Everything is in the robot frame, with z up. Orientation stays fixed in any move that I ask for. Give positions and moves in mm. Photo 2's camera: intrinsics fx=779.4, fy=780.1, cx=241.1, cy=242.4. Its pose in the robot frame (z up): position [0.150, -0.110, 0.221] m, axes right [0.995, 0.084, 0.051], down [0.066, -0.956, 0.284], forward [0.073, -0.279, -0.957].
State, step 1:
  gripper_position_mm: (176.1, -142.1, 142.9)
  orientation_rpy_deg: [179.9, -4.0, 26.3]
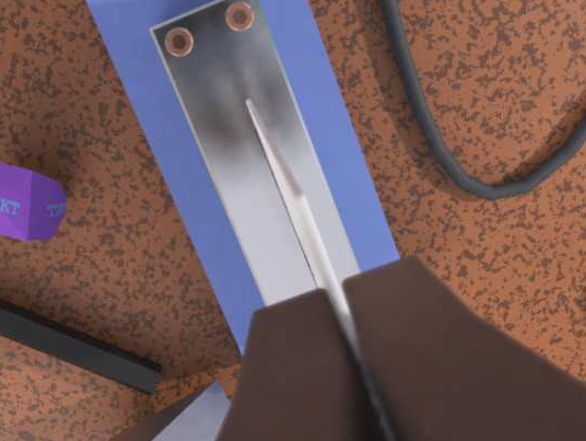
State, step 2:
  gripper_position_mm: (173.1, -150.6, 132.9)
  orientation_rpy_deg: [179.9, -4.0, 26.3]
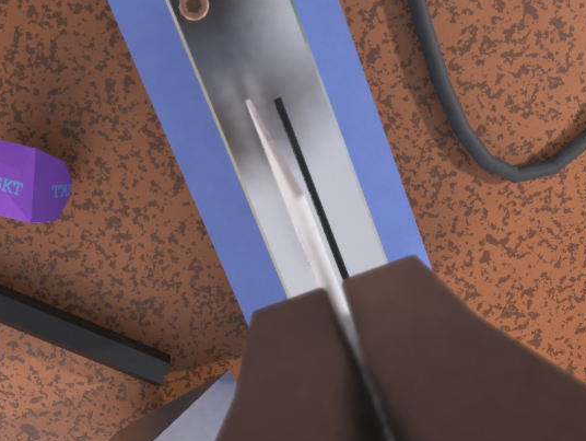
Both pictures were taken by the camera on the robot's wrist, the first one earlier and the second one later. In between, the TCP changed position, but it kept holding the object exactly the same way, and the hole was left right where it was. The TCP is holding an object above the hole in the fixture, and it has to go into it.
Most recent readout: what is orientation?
[179.9, -4.0, 26.3]
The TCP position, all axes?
(173.1, -150.6, 132.9)
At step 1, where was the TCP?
(176.1, -142.1, 142.9)
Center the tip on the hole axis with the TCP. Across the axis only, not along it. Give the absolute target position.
(181.8, -152.4, 132.9)
